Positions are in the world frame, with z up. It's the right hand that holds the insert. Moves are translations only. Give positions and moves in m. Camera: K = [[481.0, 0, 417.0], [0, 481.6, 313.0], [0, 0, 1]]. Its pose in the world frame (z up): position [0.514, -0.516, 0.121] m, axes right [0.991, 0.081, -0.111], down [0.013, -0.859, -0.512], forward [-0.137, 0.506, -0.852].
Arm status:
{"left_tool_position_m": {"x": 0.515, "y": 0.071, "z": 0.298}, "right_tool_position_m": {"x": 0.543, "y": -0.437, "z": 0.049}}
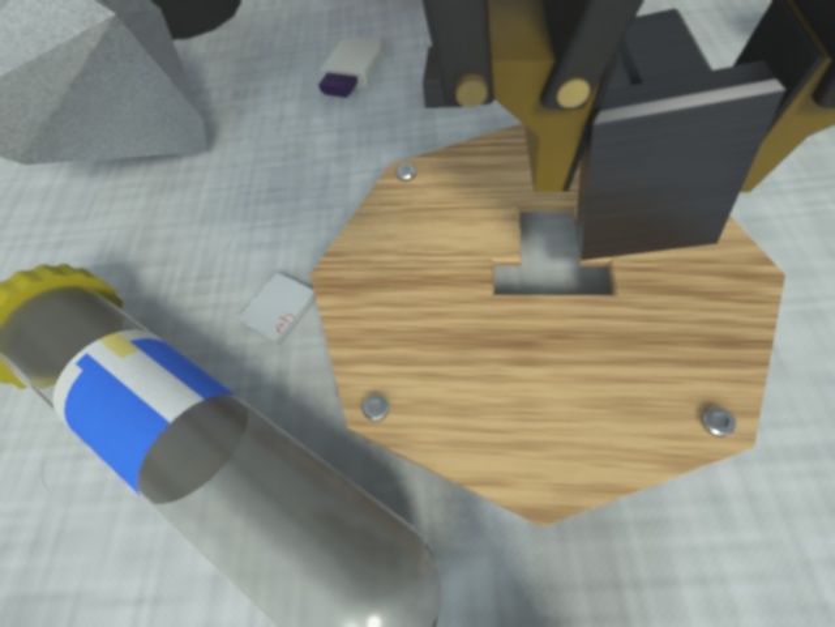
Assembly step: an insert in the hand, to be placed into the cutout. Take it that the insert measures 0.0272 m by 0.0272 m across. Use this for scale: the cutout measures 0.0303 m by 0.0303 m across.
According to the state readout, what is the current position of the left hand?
{"x": 0.515, "y": 0.071, "z": 0.298}
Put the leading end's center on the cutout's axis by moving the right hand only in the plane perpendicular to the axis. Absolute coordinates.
{"x": 0.527, "y": -0.433, "z": 0.049}
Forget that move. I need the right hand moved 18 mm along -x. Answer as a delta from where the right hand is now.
{"x": -0.018, "y": 0.000, "z": 0.000}
